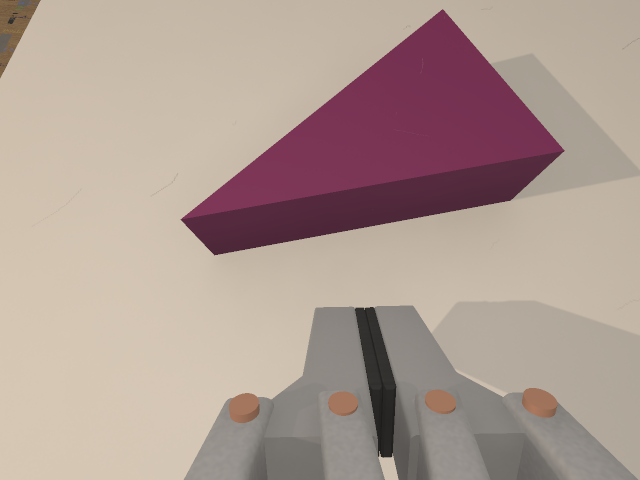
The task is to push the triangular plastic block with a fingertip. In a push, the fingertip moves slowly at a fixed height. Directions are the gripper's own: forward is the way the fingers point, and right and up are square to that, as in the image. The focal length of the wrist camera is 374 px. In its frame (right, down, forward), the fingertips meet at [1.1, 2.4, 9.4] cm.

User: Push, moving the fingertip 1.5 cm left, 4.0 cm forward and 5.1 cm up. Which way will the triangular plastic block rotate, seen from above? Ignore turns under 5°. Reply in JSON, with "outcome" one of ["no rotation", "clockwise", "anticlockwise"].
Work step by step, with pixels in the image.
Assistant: The push goes from [364, 335] to [302, 120].
In the image, it goes mostly up.
The center of mass is at [392, 149]. Projected to the push's height, it's at [399, 128].
The push's line passes left of the center of mass.
Pushing up, left of the center of mass, turns it clockwise.
Answer: {"outcome": "clockwise"}

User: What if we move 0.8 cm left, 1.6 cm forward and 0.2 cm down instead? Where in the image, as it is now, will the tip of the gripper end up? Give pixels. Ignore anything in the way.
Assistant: [330, 309]

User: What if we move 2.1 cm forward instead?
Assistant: [356, 296]
